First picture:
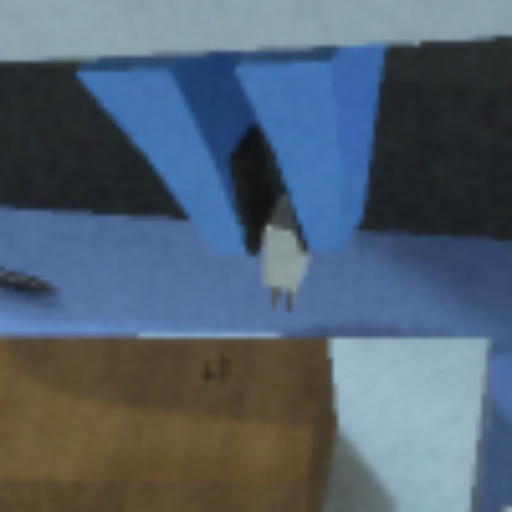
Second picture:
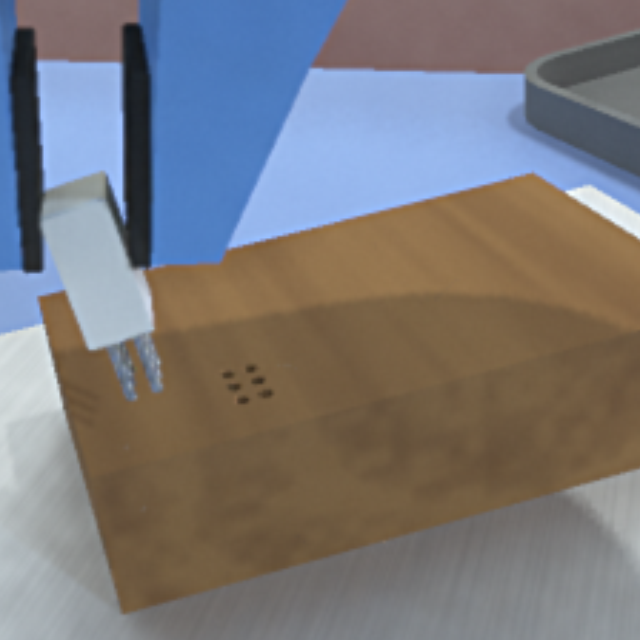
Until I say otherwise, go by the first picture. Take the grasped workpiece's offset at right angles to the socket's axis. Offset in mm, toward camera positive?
-5.5 mm

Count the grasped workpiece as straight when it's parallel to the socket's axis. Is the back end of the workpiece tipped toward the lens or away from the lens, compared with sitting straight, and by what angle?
Toward the lens, 9°

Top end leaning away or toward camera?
toward

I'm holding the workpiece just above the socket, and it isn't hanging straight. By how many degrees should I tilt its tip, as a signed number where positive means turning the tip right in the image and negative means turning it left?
6°

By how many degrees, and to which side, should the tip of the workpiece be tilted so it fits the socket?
6° to the right

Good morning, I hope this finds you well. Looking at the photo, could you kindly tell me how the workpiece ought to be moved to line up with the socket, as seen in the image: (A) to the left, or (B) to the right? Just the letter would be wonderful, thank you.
A

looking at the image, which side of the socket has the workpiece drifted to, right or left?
right

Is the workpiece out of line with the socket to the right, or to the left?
right

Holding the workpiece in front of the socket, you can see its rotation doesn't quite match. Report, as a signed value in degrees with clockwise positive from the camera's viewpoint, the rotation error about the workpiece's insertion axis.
+10 degrees

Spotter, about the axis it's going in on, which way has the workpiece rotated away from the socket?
Clockwise

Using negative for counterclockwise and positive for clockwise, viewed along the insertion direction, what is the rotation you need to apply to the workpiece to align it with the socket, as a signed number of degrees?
-10°
